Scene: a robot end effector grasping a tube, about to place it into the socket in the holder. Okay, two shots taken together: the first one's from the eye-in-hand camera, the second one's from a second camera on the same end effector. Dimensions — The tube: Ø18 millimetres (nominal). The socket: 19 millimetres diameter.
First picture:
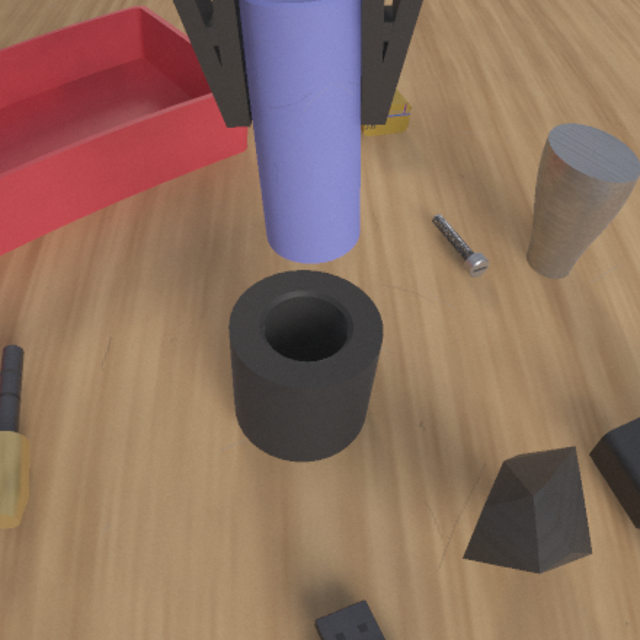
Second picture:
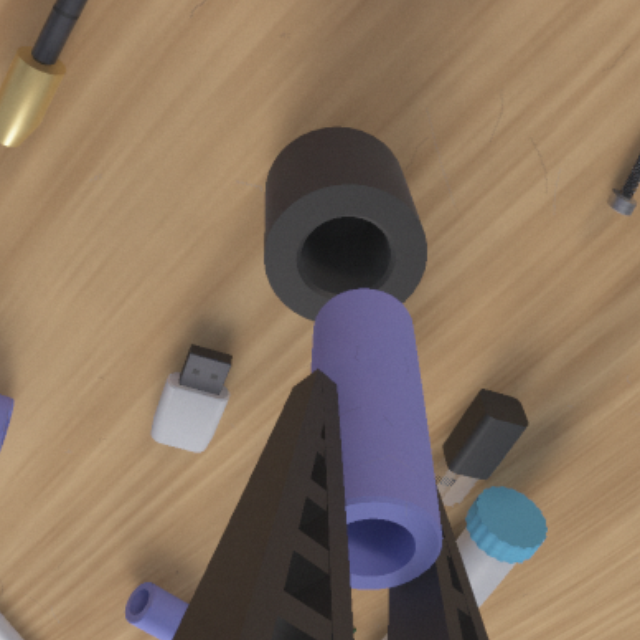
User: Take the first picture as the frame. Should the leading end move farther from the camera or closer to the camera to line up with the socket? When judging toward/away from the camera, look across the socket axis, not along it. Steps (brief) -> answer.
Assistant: The first picture: leading end at [313, 231], socket at [306, 325]
The second picture: leading end at [363, 332], socket at [346, 259]
Let g be the gap along the axis, d the offset away from the first picture's camera, and s the offset to the right in the first picture
s ≈ -0.1 mm
In the first picture it looks 18.2 mm out along the axis: 0.65 g + 0.76 d = 18.2
In the second picture it looks 13.4 mm out along the axis: 0.52 g - 0.47 d + 0.71 s = 13.4
Solving: g = 26.8 mm, d = 1.0 mm
=> Closer

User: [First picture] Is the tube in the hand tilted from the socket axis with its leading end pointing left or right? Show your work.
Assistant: Leading end at [313, 231]
30 mm back along its center line: [305, 97]
If it were straight, that would be at [324, 97]
The difference has a component of 19.3 px left
At about 6.17 px/mm, that's 19.3 / 6.17 = 3.1 mm
Its tail end leans asin(3.1 / 30) = 6° that way, so its leading end points right
=> Right

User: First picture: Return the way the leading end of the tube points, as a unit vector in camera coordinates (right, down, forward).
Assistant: [0.00, 0.56, 0.83]

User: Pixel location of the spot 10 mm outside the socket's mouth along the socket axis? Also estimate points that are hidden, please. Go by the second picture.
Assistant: [350, 285]

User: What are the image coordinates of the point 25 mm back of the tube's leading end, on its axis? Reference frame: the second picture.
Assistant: [367, 421]

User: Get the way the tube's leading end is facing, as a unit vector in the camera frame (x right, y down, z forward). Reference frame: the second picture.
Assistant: [0.05, -0.50, 0.86]

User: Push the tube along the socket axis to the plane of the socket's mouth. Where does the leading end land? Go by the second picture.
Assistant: [350, 255]

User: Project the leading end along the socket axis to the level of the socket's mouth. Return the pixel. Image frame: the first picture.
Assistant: [306, 321]
